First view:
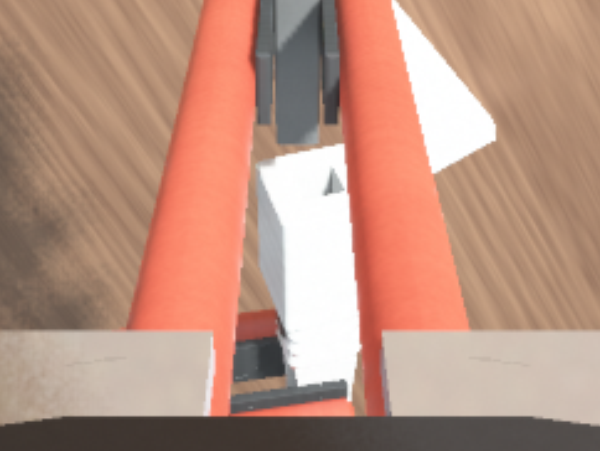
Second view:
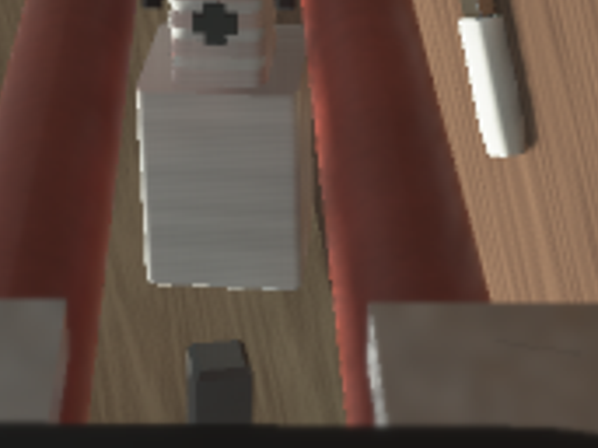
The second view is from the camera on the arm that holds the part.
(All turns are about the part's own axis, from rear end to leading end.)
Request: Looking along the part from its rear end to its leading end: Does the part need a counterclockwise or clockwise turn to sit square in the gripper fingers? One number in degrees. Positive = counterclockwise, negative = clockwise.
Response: 7
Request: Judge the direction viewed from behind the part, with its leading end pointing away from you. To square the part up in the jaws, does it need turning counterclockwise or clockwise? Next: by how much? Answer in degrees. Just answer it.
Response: 7° counterclockwise
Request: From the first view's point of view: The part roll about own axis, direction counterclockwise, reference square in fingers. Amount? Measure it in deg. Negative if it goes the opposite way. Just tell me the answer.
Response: 7
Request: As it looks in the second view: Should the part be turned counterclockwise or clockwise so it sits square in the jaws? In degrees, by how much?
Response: 7° counterclockwise
